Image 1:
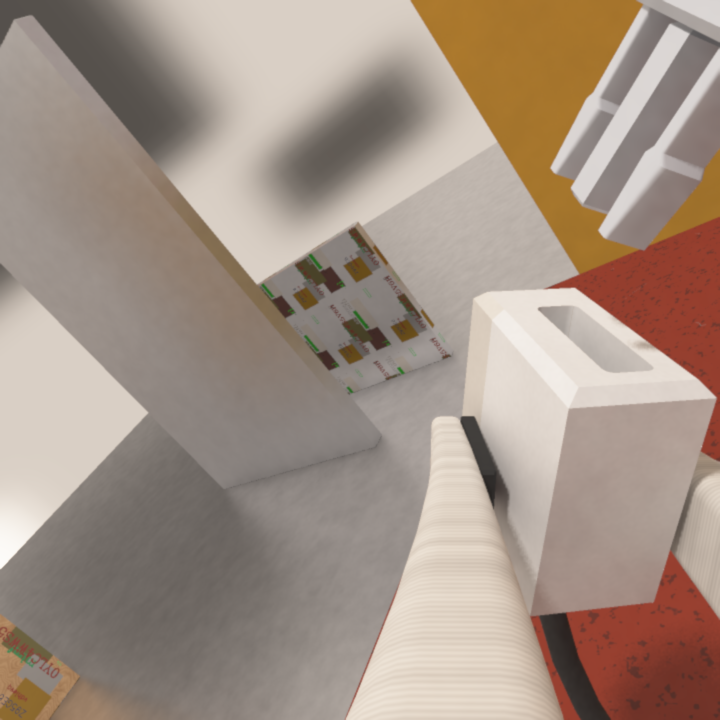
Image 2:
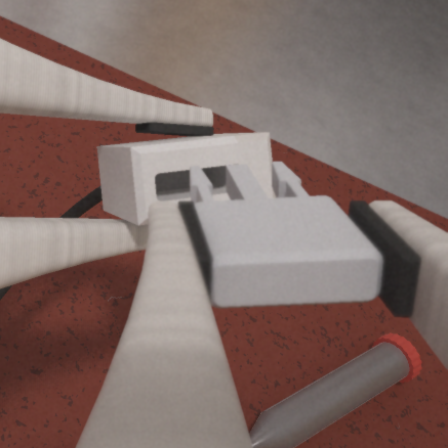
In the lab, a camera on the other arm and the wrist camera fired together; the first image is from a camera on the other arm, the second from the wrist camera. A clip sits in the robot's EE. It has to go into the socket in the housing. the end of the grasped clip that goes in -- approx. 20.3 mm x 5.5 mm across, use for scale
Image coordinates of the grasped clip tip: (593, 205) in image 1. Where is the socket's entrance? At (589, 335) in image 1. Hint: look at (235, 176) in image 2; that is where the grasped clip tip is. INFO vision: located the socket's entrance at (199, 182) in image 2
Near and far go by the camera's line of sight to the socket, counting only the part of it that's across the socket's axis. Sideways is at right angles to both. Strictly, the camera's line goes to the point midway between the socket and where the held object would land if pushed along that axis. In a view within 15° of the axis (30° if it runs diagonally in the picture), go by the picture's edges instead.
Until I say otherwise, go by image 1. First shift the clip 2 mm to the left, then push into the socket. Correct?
Not yet. That move goes the wrong way. Tilt the clip's tail end 22.5° to the left and 4.9° further from the camera, pivoting on its tip. Shift the clip 2 mm to the right. Then slide it straight in.
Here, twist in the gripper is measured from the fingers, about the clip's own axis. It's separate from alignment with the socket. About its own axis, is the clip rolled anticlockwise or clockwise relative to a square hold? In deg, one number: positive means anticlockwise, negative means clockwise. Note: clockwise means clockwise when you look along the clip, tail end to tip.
3.0
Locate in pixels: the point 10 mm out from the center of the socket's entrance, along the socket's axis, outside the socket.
(603, 261)
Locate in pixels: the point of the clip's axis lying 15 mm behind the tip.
(674, 80)
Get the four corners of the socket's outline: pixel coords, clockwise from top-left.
(534, 306), (575, 305), (657, 370), (606, 373)
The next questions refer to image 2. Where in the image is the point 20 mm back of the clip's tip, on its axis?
(260, 220)
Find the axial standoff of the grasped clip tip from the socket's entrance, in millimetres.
17 mm
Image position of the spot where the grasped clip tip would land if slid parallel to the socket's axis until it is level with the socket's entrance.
(202, 172)
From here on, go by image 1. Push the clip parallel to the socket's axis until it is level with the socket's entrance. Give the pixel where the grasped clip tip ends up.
(571, 333)
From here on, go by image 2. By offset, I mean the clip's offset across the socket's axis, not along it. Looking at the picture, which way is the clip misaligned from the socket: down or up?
Up
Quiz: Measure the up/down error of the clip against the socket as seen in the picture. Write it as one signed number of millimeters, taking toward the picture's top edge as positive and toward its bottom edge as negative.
+2 mm
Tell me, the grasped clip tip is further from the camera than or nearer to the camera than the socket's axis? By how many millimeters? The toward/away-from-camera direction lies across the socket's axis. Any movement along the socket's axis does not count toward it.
0 mm
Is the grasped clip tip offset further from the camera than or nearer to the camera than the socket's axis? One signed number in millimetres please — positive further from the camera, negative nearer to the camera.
0
